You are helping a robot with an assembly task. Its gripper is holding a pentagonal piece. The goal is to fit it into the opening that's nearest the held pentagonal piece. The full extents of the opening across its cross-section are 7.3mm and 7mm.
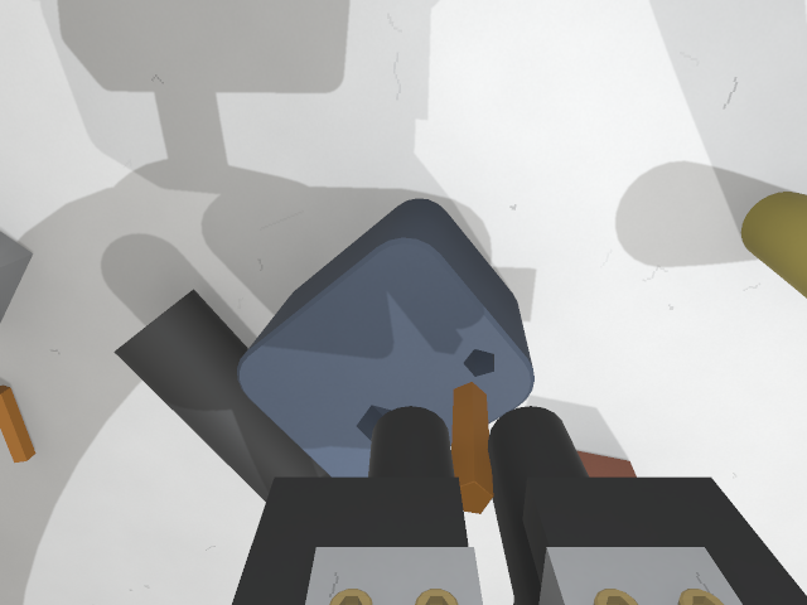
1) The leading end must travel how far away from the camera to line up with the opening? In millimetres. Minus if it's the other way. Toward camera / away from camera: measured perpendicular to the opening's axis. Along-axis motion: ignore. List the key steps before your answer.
Leading end at (469, 395), opening at (480, 362)
Gap along the axis ≈ 10.3 mm
Pushed straight in, it lands at (468, 370)
Its miss has a component of 7.4 px away from the camera
Scale that way ≈ 3.82 px/mm
Offset = 7.4 / 3.82 = 1.9 mm
=> -1.9
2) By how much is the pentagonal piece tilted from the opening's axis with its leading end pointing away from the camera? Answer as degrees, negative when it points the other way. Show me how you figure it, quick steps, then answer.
If it were straight, the pentagonal piece would be seen about 34° from end-on
It's seen about 34° from end-on
Its tail end leans 34 - 34 = 0°
=> 0
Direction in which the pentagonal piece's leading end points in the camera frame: [0.11, -0.40, 0.91]
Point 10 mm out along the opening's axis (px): (481, 387)
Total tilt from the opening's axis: 0°
